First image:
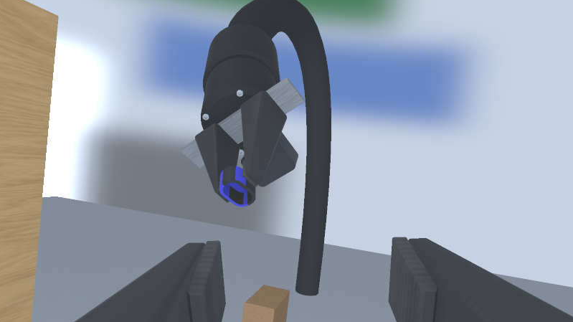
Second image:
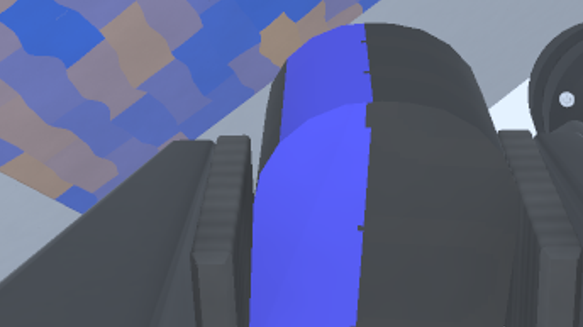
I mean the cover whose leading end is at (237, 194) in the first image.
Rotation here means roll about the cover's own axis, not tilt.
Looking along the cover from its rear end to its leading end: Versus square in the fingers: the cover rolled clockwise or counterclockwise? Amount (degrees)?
Clockwise, 5°
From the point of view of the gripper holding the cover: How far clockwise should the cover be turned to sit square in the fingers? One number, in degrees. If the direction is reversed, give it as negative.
-5
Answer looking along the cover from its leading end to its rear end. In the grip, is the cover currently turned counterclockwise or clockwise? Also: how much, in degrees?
Counterclockwise, 5°
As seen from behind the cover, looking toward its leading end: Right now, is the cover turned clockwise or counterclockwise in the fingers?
Clockwise
